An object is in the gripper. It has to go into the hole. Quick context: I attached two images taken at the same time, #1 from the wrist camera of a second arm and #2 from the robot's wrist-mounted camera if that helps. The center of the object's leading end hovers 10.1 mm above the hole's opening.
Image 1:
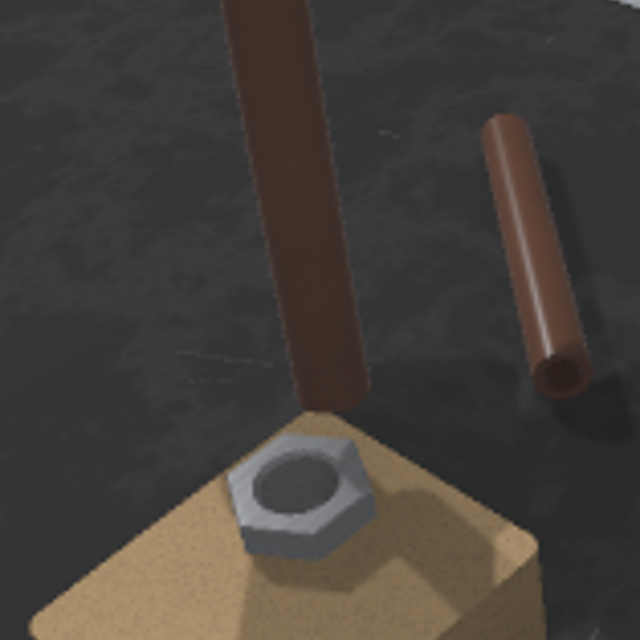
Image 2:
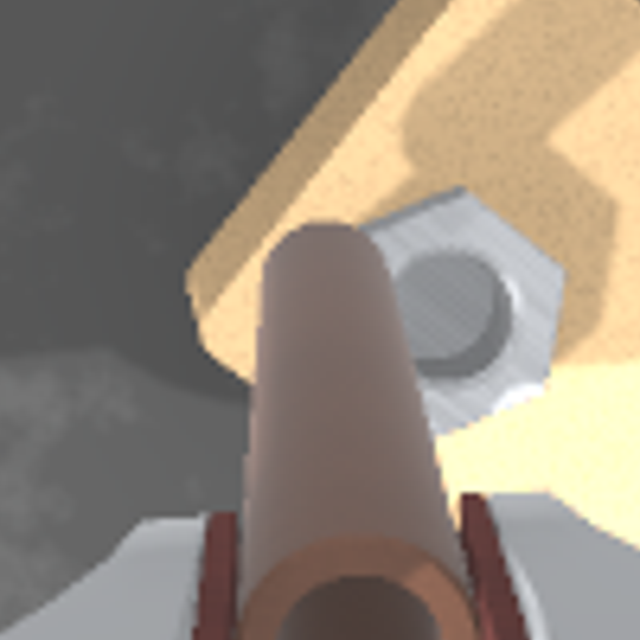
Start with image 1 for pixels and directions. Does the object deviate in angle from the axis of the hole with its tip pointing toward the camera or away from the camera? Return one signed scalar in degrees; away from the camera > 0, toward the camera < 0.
-5.3
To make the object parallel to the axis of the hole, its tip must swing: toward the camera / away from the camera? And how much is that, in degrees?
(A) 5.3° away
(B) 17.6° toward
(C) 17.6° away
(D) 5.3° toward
A
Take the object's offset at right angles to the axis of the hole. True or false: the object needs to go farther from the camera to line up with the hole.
False
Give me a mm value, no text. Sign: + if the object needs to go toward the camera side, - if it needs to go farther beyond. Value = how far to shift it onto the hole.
14.8
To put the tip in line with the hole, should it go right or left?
Left
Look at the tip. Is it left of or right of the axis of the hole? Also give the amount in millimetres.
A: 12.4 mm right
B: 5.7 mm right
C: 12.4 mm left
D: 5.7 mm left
A
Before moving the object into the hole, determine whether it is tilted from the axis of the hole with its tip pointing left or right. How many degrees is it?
Left, 1.2°
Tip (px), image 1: (333, 391)
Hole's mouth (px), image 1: (297, 481)
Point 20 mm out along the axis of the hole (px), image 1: (280, 413)
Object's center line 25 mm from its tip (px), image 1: (315, 296)
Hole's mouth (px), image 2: (450, 319)
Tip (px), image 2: (326, 284)
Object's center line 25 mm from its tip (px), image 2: (329, 324)
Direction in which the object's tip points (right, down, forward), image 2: [-0.09, -0.23, 0.97]
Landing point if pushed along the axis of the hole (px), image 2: (317, 270)
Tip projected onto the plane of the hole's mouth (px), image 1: (341, 425)
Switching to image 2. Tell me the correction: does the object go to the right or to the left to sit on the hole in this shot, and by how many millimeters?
To the right, 17.9 millimeters
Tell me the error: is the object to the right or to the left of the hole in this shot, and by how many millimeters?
To the left, 17.9 millimeters
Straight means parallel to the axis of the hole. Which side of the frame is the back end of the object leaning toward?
Left
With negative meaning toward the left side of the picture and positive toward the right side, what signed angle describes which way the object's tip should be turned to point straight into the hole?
-5.4°
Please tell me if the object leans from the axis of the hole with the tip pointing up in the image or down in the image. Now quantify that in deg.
Up, 0.5°
